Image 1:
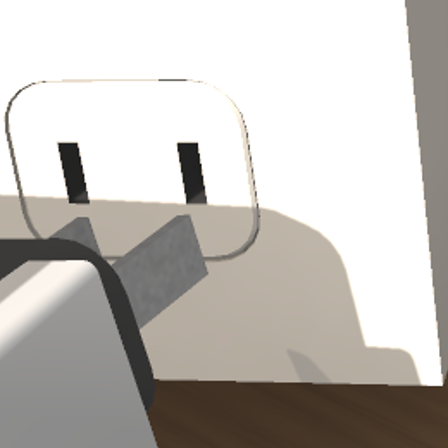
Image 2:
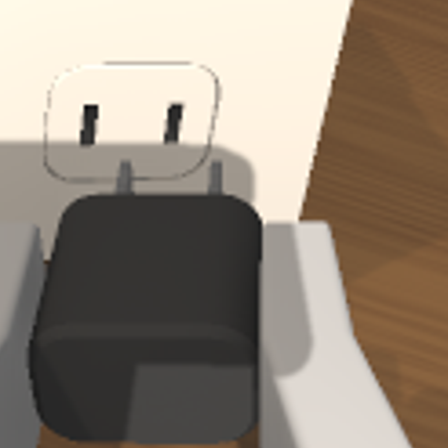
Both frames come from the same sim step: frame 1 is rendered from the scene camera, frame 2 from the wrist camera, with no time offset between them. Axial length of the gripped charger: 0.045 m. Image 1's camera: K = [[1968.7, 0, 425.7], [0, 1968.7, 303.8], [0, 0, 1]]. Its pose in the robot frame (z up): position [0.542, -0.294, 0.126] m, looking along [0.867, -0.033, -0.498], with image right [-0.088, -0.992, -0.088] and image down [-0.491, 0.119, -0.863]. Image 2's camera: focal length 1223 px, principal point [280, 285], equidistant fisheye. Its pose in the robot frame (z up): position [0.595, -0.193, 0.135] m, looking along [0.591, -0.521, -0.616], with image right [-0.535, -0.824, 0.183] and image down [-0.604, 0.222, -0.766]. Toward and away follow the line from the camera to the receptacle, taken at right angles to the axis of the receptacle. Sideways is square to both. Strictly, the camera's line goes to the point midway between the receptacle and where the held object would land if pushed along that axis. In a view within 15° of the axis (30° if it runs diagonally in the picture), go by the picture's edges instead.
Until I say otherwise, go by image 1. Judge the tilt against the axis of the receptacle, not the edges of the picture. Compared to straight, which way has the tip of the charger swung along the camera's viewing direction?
Toward the camera

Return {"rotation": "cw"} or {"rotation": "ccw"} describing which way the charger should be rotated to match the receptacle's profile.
{"rotation": "cw"}

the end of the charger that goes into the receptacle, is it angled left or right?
right
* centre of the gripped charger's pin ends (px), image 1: [144, 243]
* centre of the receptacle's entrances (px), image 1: [132, 173]
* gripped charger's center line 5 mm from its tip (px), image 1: [113, 266]
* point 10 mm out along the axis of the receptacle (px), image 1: [101, 219]
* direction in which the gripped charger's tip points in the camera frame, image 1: [0.47, -0.46, 0.75]
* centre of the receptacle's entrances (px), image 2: [131, 124]
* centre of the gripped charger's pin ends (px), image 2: [172, 177]
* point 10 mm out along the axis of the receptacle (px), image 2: [146, 162]
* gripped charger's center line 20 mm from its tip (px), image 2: [161, 260]
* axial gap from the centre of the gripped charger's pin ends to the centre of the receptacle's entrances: 10.3 mm
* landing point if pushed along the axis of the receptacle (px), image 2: [156, 138]
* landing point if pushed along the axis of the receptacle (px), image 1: [174, 195]
